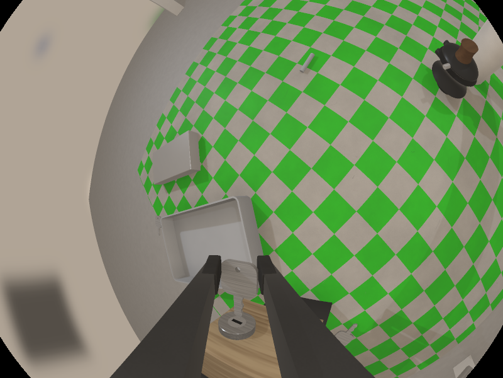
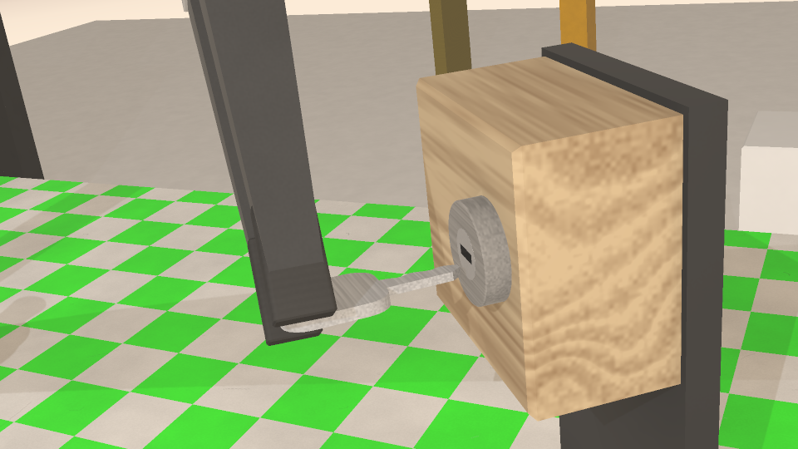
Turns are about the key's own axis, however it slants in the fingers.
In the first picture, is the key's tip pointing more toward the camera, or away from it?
Away
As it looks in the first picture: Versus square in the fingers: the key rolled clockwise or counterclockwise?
Clockwise
